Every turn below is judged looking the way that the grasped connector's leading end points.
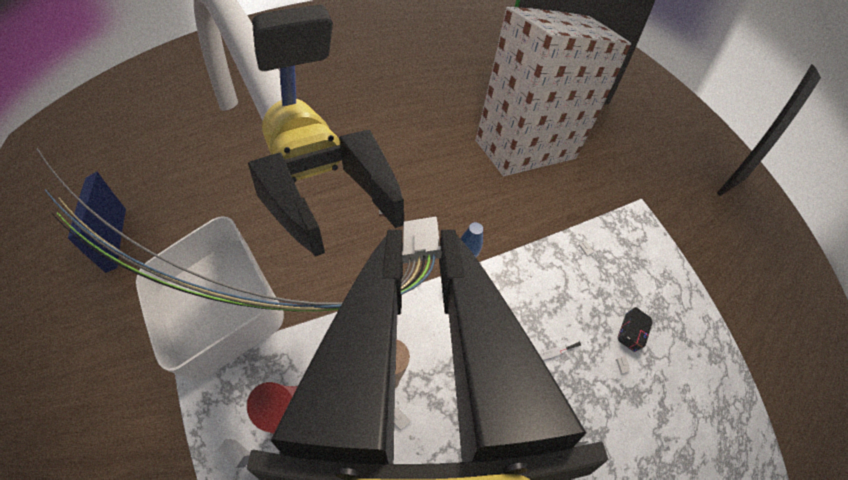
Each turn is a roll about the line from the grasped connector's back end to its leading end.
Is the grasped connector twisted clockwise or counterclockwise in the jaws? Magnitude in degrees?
12 degrees counterclockwise
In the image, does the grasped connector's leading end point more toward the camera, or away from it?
Away
